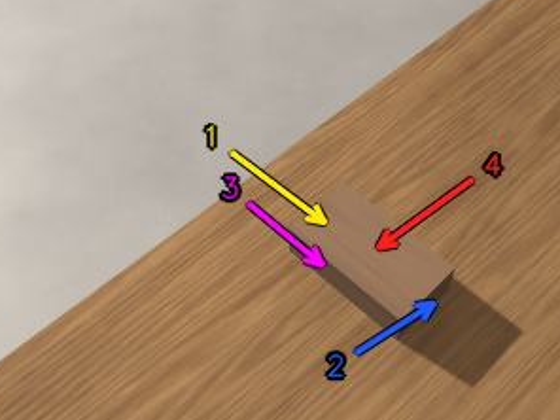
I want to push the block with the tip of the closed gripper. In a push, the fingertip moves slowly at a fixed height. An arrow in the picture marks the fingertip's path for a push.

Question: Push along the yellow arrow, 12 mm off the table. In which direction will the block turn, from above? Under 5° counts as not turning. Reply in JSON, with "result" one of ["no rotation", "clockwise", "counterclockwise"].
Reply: {"result": "no rotation"}
